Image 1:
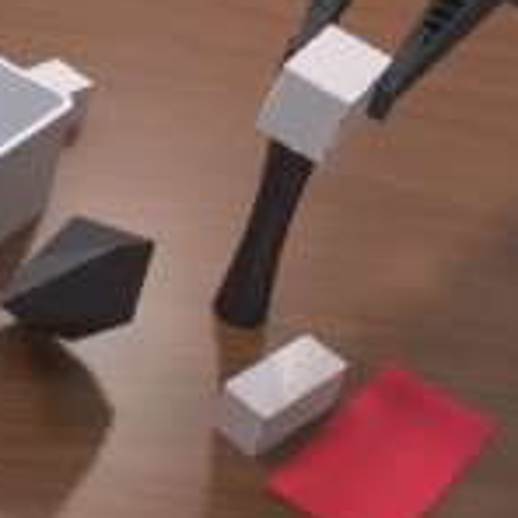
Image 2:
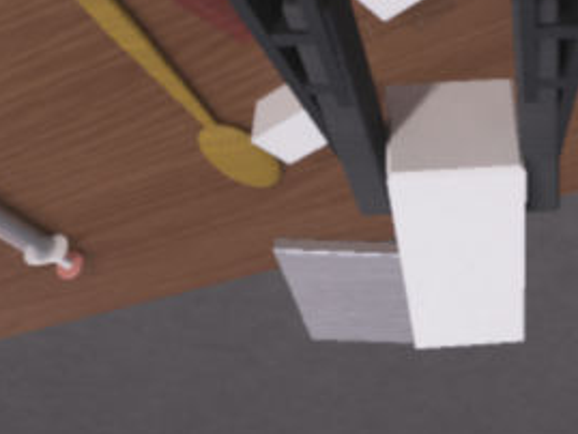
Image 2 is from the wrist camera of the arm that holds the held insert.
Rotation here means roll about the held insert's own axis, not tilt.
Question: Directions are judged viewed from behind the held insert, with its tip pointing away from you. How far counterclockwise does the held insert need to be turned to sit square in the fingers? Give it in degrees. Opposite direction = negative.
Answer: -5
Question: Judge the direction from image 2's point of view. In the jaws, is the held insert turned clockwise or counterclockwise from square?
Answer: Counterclockwise
